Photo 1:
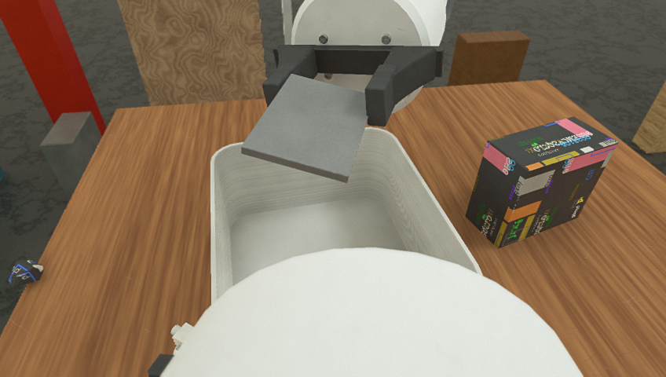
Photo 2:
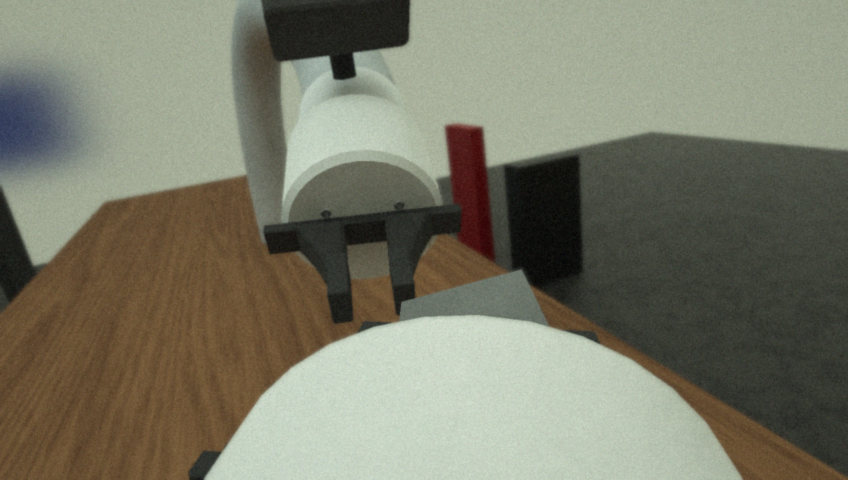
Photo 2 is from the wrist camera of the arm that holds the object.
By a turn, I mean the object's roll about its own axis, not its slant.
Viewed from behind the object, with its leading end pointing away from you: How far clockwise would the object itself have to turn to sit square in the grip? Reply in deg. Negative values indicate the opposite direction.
16
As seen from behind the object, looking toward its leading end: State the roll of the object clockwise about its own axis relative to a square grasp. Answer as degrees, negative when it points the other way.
-16
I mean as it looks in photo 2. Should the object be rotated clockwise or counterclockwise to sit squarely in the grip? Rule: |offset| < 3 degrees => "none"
Clockwise
